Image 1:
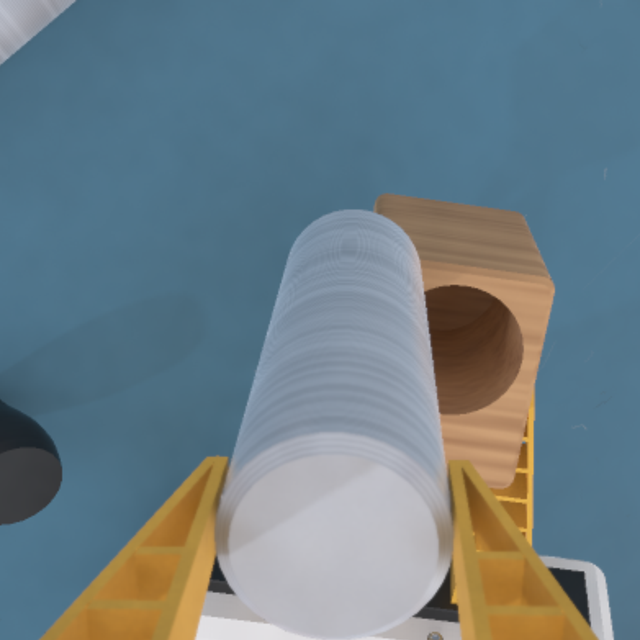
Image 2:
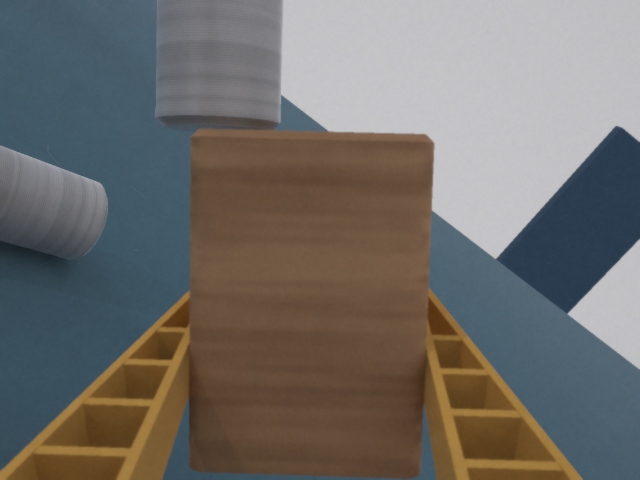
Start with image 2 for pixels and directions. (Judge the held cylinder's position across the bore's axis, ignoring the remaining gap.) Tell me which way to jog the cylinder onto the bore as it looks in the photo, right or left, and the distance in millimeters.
Right, 23.5 millimeters

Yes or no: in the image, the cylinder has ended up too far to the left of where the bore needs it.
Yes

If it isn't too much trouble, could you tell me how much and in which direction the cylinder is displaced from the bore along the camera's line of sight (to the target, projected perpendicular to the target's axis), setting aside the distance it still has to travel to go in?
19.0 mm away from the camera

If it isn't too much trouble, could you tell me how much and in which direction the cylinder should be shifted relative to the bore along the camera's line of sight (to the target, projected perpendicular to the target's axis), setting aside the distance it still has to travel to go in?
19.0 mm toward the camera

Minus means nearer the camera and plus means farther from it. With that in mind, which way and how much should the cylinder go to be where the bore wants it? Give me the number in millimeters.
-19.0 mm
